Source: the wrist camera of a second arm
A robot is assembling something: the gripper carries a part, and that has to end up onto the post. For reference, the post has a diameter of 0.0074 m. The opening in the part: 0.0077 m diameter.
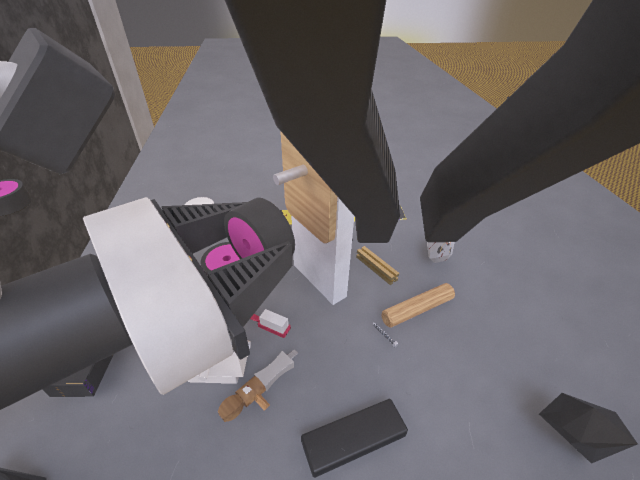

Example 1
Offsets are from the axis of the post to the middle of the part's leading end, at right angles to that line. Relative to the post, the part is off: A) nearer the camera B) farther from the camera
B
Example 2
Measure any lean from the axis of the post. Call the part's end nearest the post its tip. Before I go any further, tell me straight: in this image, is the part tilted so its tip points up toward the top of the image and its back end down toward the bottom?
Yes
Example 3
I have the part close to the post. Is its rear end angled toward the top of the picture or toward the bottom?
Bottom
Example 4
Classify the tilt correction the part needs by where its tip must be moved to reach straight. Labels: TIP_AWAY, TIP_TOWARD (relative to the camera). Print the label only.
TIP_TOWARD
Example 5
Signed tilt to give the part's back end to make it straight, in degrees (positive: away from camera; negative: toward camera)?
+9°
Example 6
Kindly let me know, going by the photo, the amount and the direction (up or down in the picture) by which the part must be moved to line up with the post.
Up, 29 mm
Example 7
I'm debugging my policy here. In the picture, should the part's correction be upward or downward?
Upward
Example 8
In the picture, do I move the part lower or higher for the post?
Move it higher in the picture.
